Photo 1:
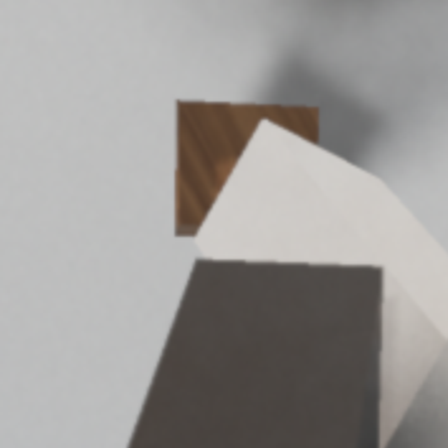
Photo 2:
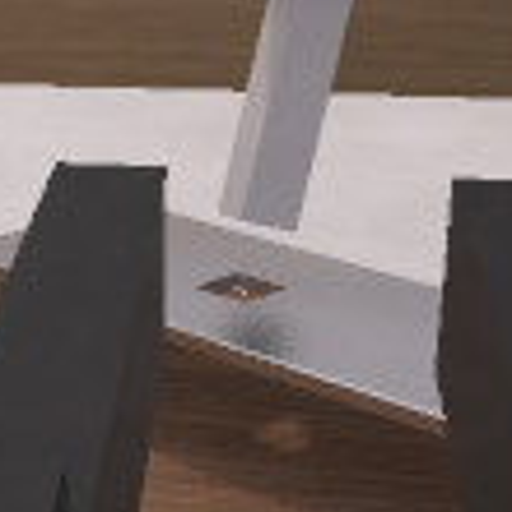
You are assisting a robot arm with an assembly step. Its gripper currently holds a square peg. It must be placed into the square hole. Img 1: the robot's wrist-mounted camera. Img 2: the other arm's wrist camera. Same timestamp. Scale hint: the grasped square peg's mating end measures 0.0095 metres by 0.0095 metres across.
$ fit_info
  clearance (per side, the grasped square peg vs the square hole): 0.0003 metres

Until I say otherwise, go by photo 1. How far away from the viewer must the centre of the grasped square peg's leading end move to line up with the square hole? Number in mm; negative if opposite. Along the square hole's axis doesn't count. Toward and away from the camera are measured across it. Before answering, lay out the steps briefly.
Photo 1: leading end at [287, 209], square hole at [246, 172]
Photo 2: leading end at [256, 223], square hole at [240, 287]
Let g be the gap along the axis, d the offset away from photo 1's camera, and s the offset to the right in photo 1
s ≈ 3.5 mm
In photo 1 it looks 1.6 mm out along the axis: 0.3 g + 0.95 d - 0.03 s = 1.6
In photo 2 it looks 10.1 mm out along the axis: 0.94 g - 0.27 d + 0.2 s = 10.1
Solving: g = 9.6 mm, d = -1.2 mm
Answer: +1.2

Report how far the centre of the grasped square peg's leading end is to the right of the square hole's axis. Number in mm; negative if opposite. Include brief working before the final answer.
Leading end at [287, 209], square hole at [246, 172]
Gap along the axis ≈ 9.6 mm
Pushed straight in, it lands at [297, 168]
Its miss has a component of 48.5 px to the right
Scale that way ≈ 13.96 px/mm
Offset = 48.5 / 13.96 = 3.5 mm
Answer: +3.5

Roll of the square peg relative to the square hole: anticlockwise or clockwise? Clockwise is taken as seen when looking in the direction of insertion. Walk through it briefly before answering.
Across its leading end, its midline runs from [253, 269] to [322, 149]
Matched to the square hole, that would run from [285, 275] to [289, 142]
So it's rolled about 29° clockwise
Answer: Clockwise

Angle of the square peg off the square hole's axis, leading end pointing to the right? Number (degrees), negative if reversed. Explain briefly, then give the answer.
Leading end at [287, 209]
30 mm back along its center line: [410, 368]
If it were straight, that would be at [247, 368]
The difference has a component of 157.1 px to the right
At about 17.44 px/mm, that's 157.1 / 17.44 = 9.0 mm
Its rear end leans asin(9.0 / 30) = 17° that way, so its leading end points to the left
Answer: -17
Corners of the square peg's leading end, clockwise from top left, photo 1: [263, 118], [379, 179], [311, 297], [193, 240]
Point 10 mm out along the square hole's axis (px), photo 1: [232, 214]
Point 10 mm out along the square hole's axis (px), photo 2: [243, 226]
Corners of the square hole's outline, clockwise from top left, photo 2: [194, 287], [237, 272], [287, 287], [244, 303]
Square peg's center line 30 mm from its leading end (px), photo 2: [301, 35]
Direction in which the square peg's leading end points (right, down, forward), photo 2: [-0.23, 0.97, 0.01]
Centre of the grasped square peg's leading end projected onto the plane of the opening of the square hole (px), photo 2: [254, 281]

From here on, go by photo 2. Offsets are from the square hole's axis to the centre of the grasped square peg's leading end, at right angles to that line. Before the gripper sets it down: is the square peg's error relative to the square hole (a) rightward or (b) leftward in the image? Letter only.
a

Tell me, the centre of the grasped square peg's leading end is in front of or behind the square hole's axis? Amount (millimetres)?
Behind, 3.1 mm
